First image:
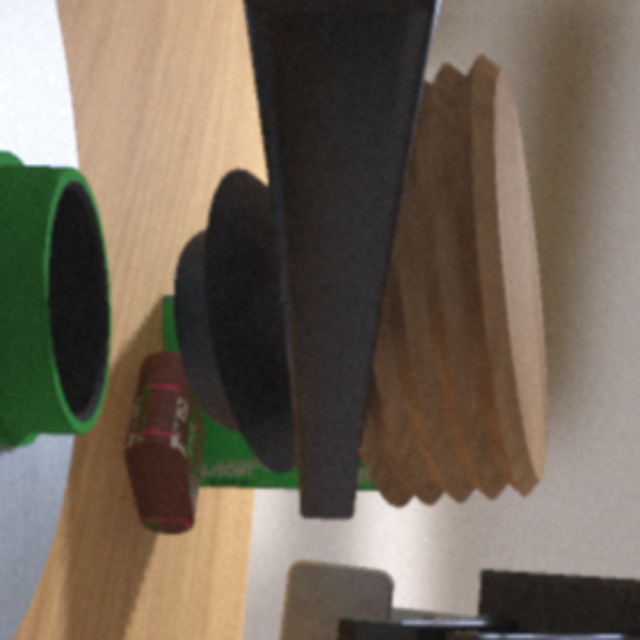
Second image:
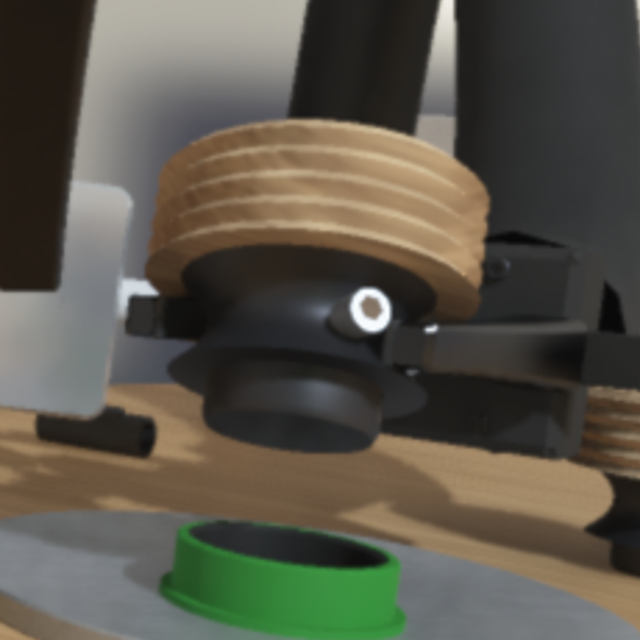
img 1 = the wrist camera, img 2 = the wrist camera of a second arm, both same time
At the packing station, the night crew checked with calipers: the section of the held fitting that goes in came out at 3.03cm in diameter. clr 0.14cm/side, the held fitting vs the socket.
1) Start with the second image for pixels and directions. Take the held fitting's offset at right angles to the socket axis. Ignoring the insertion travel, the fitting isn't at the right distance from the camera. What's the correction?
Move it farther from the camera.
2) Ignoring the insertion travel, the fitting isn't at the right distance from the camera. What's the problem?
It's too close to the camera.
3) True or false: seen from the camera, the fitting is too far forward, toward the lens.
True
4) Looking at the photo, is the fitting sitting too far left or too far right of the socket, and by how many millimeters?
Too far left, 2.2 mm
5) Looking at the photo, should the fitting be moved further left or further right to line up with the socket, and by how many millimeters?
Further right, 2.2 mm
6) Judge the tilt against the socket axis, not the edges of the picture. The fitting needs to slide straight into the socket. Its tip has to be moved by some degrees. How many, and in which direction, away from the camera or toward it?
19 degrees, away from the camera.
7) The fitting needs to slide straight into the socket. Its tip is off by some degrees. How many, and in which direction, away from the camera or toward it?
19 degrees, toward the camera.
